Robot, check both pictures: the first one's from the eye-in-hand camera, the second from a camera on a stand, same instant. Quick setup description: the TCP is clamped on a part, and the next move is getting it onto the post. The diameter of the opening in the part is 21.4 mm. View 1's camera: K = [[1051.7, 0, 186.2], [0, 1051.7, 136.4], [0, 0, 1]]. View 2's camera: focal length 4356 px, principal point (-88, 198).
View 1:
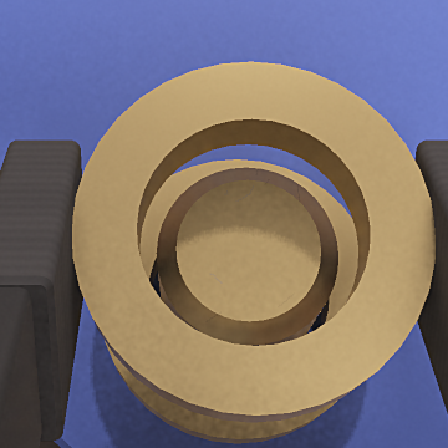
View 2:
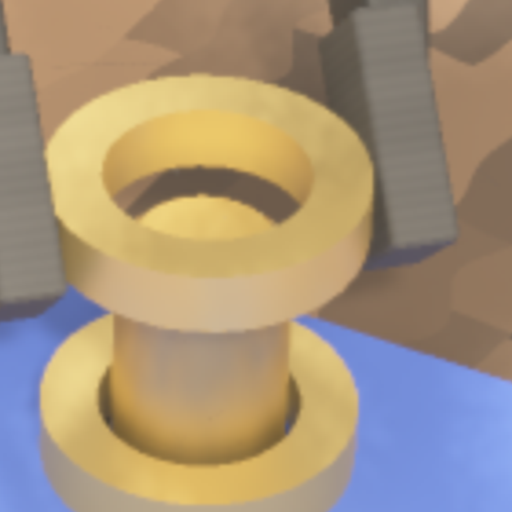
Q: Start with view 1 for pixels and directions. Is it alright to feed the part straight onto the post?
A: Yes. It's lined up and straight, so guide it straight on.

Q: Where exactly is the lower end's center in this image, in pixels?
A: (249, 247)

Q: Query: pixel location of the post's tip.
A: (248, 249)

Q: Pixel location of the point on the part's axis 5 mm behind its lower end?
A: (252, 234)

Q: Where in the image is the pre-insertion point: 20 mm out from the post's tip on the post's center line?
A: (262, 188)

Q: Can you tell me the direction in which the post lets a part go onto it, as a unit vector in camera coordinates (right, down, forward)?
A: [0.00, 0.34, 0.94]

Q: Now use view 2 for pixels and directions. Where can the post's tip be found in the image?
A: (205, 239)

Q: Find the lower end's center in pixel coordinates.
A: (205, 229)

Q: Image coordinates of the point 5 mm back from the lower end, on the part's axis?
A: (207, 190)

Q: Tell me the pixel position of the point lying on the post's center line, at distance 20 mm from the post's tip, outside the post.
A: (211, 80)

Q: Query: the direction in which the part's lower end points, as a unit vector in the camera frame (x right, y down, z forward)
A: [0.01, 0.79, 0.61]

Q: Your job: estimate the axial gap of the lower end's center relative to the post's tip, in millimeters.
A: 1.2 mm

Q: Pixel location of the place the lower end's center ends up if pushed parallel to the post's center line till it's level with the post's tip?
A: (205, 238)

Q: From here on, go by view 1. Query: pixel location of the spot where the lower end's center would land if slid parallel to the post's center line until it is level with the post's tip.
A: (248, 250)

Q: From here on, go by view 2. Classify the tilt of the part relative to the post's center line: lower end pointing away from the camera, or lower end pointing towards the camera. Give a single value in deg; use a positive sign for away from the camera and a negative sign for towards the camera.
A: 0
